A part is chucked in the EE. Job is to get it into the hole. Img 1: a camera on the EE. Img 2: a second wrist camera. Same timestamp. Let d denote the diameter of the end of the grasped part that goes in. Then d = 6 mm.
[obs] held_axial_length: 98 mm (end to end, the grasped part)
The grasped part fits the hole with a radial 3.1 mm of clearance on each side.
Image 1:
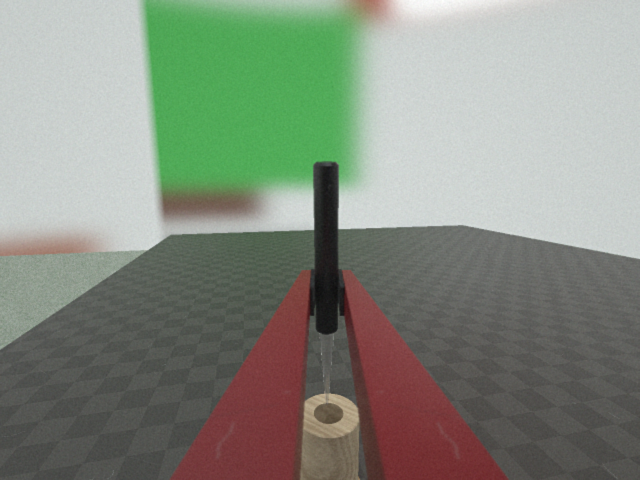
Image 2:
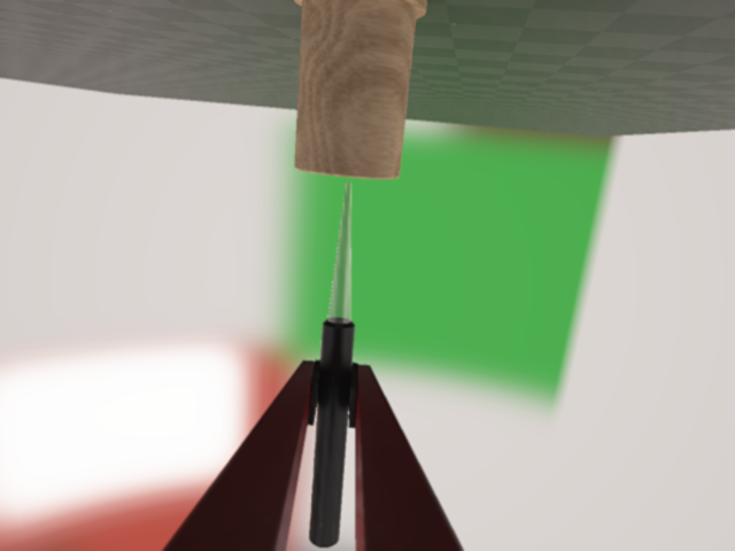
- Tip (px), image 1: (327, 403)
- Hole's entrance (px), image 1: (328, 413)
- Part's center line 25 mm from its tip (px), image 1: (326, 352)
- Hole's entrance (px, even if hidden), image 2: (347, 172)
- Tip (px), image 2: (348, 182)
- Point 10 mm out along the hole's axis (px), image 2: (343, 213)
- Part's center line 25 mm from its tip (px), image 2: (341, 281)
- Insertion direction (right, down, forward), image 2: [0.09, -0.96, -0.28]
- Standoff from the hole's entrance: 2.5 mm
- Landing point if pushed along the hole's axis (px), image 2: (349, 172)
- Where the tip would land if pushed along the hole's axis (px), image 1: (327, 408)
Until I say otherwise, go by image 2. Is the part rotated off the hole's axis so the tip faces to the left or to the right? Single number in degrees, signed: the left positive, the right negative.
1
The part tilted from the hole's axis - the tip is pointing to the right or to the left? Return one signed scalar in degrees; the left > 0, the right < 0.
1
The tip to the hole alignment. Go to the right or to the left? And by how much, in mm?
0.6 mm left
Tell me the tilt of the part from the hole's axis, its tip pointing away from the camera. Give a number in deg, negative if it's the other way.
8
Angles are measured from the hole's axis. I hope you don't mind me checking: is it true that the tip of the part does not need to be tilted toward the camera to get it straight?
No
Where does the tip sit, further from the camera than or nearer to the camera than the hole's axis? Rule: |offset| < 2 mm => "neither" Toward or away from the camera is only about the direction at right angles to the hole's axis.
Further
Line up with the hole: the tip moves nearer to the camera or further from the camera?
Nearer
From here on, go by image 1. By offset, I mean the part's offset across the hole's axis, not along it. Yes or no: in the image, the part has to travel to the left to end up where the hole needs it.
No
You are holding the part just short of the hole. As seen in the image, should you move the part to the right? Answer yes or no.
Yes
